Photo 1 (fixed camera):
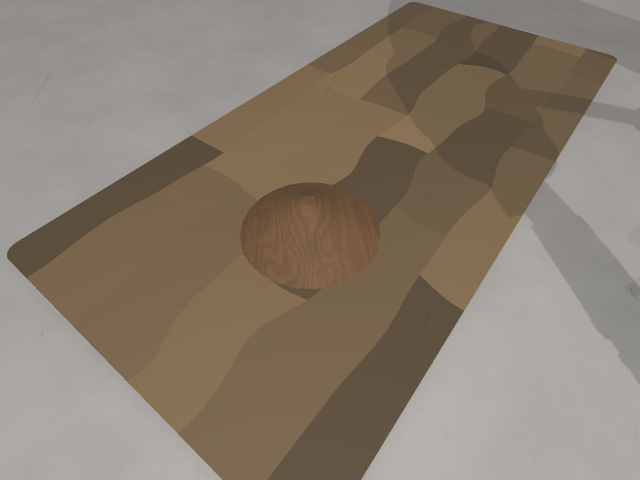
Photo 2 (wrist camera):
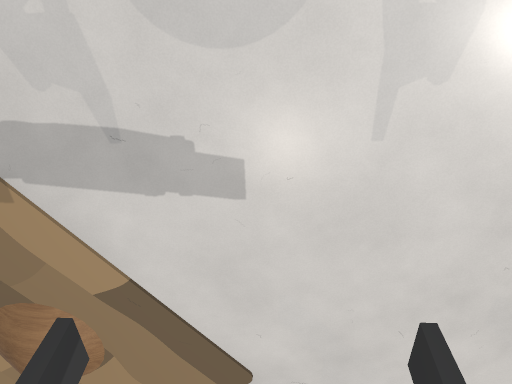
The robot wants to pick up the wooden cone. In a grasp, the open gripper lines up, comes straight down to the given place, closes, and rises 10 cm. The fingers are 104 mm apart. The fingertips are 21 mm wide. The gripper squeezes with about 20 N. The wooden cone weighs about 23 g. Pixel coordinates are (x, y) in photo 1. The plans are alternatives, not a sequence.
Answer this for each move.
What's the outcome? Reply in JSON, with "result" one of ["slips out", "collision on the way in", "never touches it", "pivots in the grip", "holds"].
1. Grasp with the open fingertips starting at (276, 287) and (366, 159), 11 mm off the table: {"result": "slips out"}
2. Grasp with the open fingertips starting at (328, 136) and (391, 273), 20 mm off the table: {"result": "never touches it"}
